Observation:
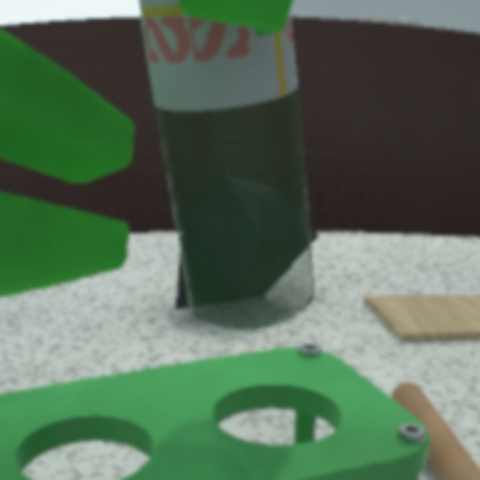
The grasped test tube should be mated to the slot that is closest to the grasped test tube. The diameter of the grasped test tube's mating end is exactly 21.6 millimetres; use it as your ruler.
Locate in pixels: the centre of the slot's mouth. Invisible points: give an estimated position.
[277, 412]
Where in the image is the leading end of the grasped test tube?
[252, 301]
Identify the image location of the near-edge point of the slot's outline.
[277, 444]
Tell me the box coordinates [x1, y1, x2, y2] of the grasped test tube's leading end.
[196, 275, 308, 329]
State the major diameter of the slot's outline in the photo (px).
129
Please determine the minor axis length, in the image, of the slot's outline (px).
60
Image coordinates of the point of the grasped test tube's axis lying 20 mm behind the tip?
[238, 192]
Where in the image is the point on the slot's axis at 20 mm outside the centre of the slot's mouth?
[281, 308]
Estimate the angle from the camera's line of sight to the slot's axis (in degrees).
62.4
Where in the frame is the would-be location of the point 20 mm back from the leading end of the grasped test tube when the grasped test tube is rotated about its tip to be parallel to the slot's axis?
[255, 187]
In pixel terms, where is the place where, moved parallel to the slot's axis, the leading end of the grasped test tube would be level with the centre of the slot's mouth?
[250, 407]
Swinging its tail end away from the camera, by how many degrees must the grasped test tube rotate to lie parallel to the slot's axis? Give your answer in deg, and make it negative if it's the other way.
9.0
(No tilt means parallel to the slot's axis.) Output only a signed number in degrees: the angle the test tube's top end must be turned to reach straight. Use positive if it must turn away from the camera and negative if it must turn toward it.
9.0
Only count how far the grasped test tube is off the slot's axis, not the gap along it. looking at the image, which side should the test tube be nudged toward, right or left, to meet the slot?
right
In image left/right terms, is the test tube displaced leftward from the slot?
Yes
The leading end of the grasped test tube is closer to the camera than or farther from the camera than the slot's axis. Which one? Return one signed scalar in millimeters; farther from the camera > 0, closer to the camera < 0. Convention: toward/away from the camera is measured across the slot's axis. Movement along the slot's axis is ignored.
1.4
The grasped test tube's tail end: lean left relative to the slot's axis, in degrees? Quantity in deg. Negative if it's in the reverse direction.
7.3
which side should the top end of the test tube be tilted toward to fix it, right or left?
right
